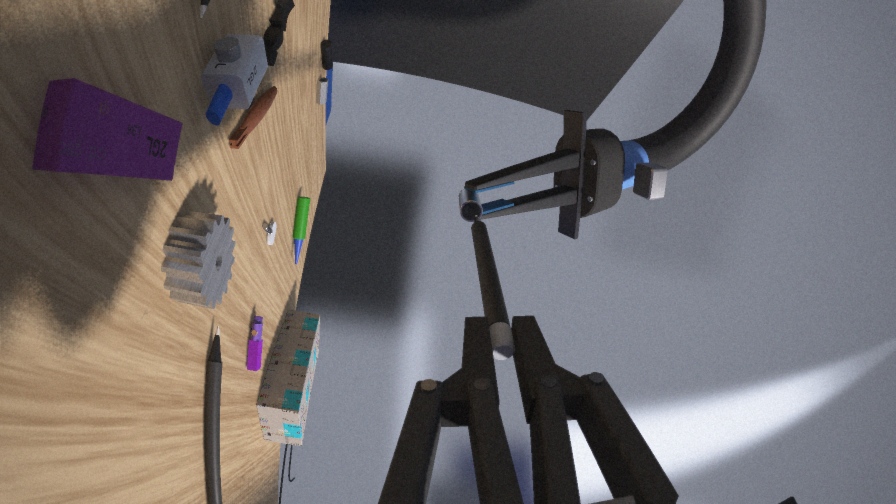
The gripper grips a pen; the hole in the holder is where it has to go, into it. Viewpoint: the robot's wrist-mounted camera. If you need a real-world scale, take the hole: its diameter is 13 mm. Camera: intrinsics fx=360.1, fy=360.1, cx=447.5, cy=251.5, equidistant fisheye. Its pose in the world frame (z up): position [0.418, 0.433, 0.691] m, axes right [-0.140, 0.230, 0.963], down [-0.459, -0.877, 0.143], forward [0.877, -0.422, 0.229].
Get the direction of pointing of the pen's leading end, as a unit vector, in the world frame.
[0.99, 0.04, 0.13]
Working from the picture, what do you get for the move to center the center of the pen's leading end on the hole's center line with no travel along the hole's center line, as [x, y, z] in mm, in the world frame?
[0.4, -0.3, -2.8]
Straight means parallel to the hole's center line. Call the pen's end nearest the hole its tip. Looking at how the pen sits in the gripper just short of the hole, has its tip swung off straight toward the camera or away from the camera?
Its tip has swung 3° toward the camera.
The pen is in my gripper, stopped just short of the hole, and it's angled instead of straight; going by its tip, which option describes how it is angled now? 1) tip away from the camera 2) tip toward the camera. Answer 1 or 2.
2
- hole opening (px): (471, 211)
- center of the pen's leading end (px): (476, 215)
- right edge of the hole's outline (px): (480, 209)
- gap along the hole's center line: 6.6 mm
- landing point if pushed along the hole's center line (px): (475, 212)
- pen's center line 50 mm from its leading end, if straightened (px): (482, 247)
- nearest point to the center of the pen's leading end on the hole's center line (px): (471, 214)
